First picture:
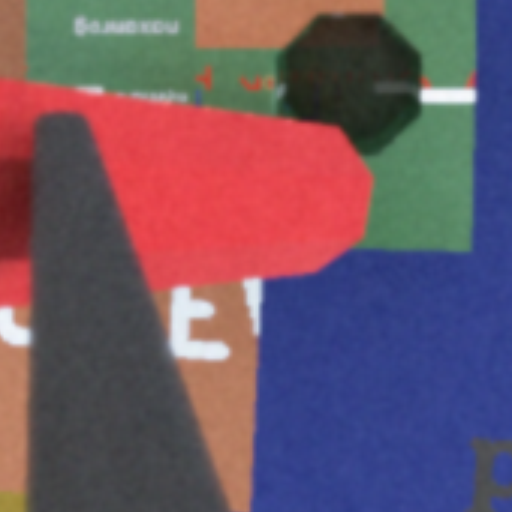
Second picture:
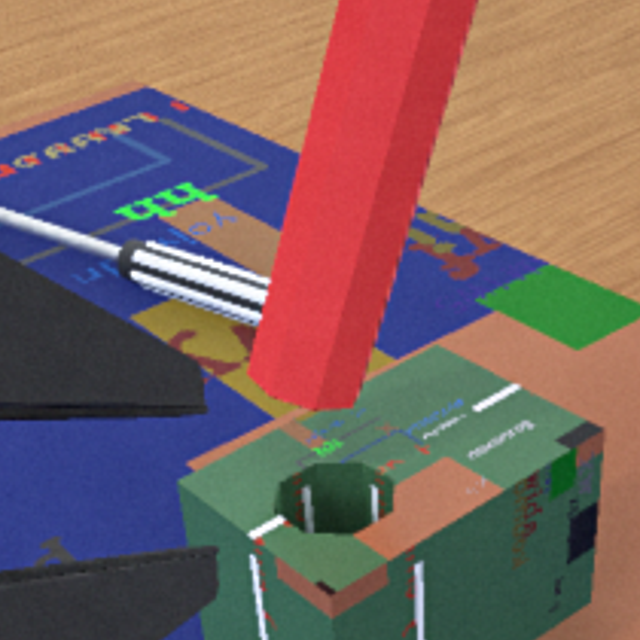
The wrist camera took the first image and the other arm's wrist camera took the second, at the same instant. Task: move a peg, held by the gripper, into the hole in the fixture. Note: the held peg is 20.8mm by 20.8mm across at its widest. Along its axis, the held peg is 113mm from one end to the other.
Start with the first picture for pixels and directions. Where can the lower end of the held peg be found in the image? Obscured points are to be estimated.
[299, 194]

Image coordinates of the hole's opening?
[347, 84]

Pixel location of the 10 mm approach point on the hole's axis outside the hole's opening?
[347, 87]

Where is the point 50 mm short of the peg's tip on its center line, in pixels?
[140, 192]

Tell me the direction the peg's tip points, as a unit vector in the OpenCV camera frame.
[0.50, 0.03, 0.87]

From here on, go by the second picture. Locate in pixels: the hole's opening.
[334, 495]

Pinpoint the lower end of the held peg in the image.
[304, 383]

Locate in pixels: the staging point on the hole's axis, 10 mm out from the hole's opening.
[331, 452]

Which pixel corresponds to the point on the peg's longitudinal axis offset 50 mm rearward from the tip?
[375, 122]

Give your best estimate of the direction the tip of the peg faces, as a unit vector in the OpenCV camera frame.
[-0.21, 0.83, 0.52]

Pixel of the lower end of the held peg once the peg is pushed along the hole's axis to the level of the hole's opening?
[309, 447]

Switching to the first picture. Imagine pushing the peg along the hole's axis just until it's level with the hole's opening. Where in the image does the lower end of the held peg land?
[302, 184]

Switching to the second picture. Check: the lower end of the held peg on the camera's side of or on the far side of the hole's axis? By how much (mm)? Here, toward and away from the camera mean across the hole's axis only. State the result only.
far side, 16.2 mm

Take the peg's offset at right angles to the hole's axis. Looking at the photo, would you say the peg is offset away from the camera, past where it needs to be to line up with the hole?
Yes

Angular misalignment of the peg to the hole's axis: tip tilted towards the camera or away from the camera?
towards

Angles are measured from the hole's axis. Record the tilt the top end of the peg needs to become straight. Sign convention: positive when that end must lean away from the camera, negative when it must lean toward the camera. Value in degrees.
-6.7°

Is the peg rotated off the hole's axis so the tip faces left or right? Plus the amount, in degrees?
left, 18.6°

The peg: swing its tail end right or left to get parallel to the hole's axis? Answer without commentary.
left

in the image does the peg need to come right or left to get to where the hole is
right
